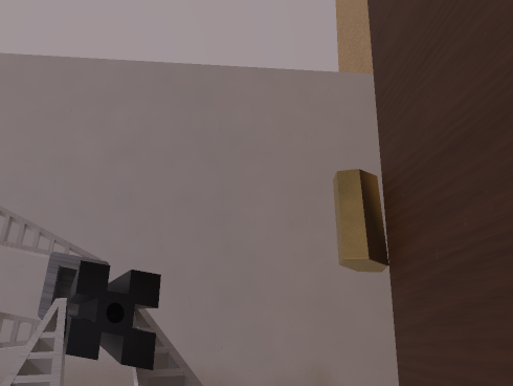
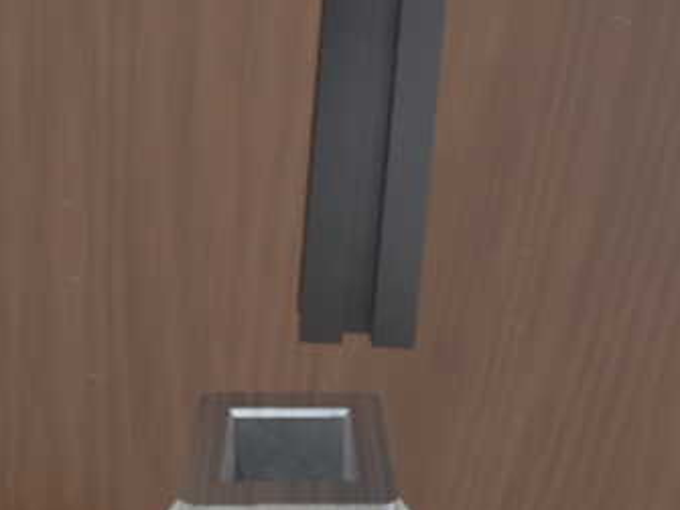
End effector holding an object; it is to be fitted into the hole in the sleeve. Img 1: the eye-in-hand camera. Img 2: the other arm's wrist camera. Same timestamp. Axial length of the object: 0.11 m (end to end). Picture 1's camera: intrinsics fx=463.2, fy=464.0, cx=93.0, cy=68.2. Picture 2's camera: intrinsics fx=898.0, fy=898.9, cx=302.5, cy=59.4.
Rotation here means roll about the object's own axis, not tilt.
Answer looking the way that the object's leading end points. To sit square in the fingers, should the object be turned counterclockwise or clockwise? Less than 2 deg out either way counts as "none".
counterclockwise

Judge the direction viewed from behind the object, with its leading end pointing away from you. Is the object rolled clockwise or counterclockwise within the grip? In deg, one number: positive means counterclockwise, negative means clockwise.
-11

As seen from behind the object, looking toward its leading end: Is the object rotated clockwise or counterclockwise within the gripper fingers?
clockwise
